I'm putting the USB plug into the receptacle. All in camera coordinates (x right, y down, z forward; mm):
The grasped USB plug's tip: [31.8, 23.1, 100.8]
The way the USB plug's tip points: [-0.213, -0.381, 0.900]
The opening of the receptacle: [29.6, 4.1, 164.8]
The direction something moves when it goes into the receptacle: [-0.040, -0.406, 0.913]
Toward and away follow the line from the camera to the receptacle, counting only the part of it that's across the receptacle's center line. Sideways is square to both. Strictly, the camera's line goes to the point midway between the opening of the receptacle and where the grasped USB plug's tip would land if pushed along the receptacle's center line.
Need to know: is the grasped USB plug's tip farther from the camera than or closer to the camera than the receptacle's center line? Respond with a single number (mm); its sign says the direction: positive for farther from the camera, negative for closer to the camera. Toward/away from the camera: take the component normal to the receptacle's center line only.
-8
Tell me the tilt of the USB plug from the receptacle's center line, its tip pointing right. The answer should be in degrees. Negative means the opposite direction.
-9
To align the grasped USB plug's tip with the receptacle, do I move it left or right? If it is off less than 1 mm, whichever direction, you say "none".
Left
